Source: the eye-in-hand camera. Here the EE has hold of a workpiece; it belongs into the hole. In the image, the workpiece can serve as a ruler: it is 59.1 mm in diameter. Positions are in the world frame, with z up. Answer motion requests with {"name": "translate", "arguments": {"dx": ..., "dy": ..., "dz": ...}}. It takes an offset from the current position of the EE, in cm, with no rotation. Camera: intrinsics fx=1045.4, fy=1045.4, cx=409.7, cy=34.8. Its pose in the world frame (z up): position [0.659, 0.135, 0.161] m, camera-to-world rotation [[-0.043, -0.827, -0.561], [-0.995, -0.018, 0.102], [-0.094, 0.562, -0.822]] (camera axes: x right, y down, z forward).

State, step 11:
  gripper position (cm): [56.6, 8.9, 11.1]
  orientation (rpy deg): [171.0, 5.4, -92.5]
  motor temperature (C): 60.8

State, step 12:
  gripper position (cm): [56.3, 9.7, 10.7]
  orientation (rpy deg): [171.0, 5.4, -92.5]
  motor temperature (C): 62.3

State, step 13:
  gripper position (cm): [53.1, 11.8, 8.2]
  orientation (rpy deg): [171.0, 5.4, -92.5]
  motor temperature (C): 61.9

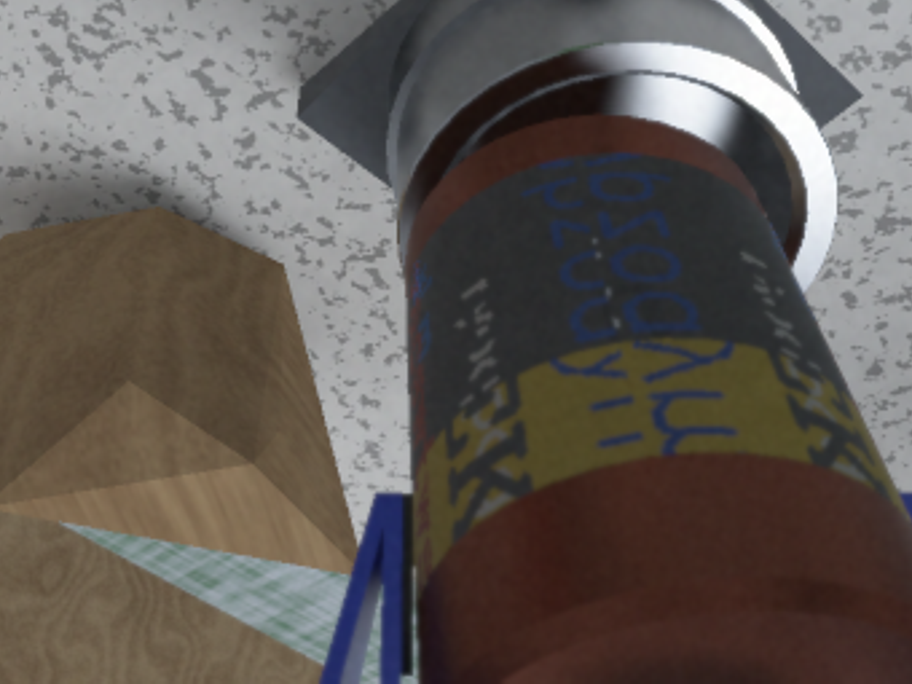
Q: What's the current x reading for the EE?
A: 53.1
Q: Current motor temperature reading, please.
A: 61.9 C
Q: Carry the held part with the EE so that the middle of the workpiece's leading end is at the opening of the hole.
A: {"name": "translate", "arguments": {"dx": -0.2, "dy": -0.6, "dz": -0.7}}
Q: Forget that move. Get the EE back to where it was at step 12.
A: {"name": "translate", "arguments": {"dx": 3.2, "dy": -2.1, "dz": 2.5}}
